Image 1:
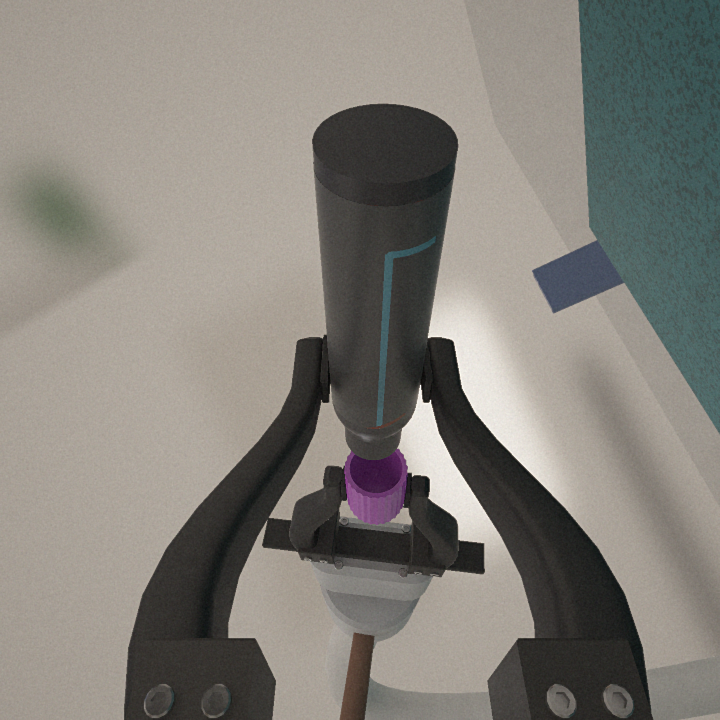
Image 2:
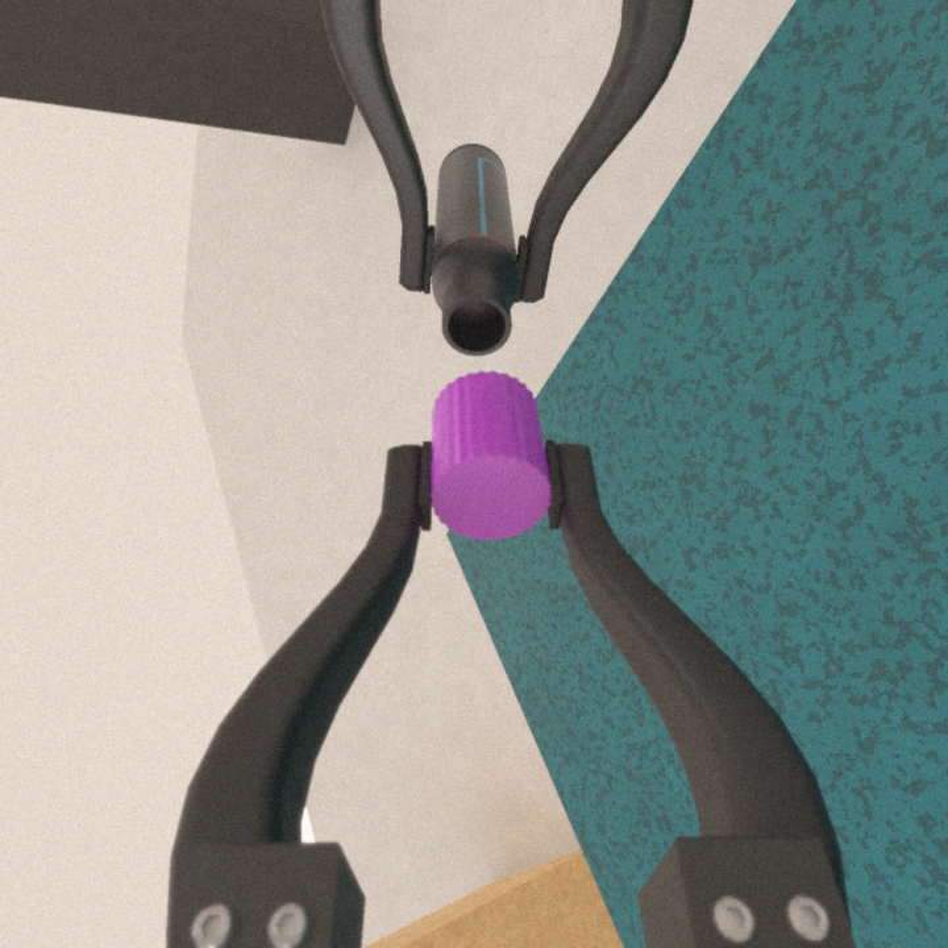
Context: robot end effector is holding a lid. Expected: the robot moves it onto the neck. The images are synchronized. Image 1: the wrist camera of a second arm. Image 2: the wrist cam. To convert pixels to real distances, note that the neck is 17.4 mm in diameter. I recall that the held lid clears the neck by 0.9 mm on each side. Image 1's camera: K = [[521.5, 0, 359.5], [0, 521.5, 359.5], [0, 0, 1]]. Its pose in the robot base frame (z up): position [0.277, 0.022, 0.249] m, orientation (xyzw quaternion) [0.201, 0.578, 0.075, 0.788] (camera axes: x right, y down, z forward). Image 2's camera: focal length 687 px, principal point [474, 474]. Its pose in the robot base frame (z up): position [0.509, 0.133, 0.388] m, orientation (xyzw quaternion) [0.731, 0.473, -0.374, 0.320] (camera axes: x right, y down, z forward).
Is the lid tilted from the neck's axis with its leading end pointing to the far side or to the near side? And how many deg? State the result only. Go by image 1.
0 deg
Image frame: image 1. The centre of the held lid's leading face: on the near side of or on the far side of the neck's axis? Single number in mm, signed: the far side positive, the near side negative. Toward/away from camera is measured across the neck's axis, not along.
3.4
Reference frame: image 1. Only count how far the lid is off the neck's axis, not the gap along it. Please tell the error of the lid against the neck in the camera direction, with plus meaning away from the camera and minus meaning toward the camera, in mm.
+3.4 mm
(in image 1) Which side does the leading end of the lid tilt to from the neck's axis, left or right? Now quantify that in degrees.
left, 1 deg
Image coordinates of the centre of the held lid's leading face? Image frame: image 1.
[376, 468]
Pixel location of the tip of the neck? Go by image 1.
[373, 435]
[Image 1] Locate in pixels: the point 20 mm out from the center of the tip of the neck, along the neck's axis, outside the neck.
[371, 463]
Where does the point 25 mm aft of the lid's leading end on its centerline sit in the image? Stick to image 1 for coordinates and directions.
[375, 495]
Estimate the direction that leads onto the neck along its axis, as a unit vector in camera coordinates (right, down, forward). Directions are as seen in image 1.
[0.00, -0.60, -0.80]
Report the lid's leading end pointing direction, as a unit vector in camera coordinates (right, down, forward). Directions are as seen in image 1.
[-0.02, -0.61, -0.80]
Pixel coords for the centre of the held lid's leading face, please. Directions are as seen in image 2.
[485, 414]
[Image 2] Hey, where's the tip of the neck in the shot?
[476, 327]
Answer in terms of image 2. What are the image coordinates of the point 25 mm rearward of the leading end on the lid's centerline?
[491, 496]
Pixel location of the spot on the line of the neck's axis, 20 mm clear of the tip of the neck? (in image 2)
[478, 374]
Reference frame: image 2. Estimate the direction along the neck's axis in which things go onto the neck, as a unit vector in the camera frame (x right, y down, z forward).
[-0.01, -0.68, 0.73]
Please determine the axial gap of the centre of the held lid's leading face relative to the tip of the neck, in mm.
30.2 mm
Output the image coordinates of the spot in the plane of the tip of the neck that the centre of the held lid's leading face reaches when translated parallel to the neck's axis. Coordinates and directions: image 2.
[482, 339]
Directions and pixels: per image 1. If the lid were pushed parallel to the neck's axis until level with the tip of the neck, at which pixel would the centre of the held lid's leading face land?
[378, 426]
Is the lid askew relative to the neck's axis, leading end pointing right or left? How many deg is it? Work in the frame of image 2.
left, 1 deg
